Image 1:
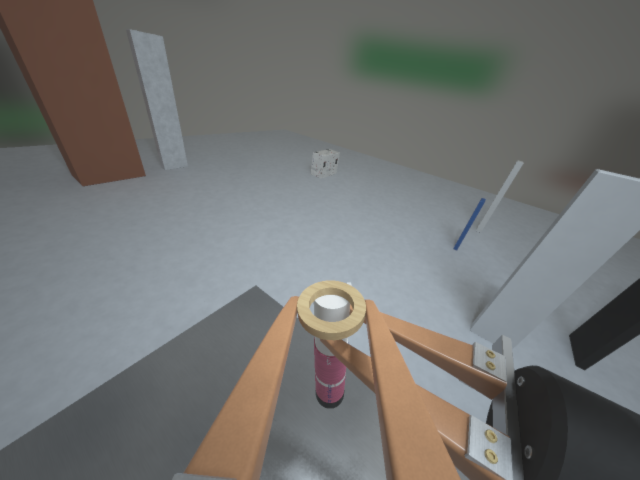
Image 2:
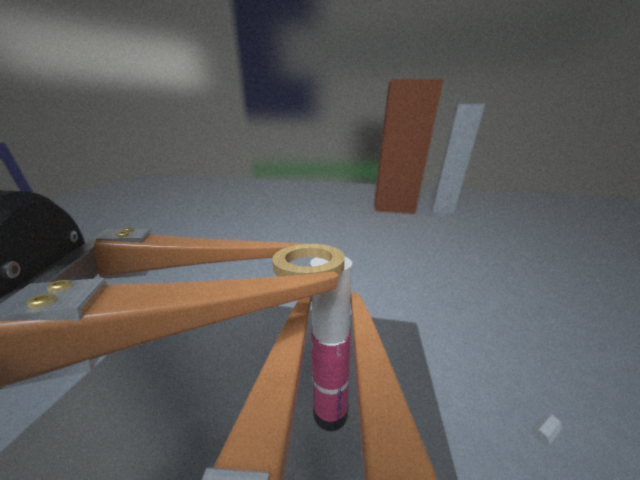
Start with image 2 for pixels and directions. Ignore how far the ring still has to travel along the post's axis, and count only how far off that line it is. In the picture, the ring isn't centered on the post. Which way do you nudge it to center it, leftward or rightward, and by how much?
Rightward, 13 mm
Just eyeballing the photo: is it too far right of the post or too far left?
It's too far left.
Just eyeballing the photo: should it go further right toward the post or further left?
It should go further right.
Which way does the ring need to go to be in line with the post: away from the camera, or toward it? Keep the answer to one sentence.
It needs to go away from the camera.
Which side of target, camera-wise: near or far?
Near.
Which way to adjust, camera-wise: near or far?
Far.
